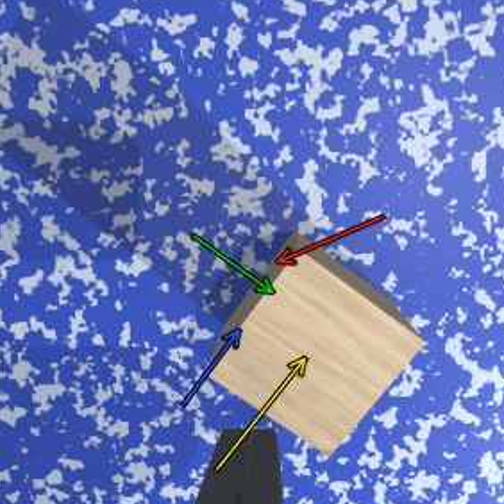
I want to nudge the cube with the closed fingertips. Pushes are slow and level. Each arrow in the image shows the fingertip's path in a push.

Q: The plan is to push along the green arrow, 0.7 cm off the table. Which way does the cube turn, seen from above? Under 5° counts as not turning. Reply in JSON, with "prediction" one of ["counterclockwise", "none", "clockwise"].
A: {"prediction": "none"}

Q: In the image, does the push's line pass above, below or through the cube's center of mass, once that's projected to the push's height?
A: Through it

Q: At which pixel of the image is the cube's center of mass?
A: (310, 332)

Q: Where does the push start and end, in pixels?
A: From (193, 235) to (272, 292)
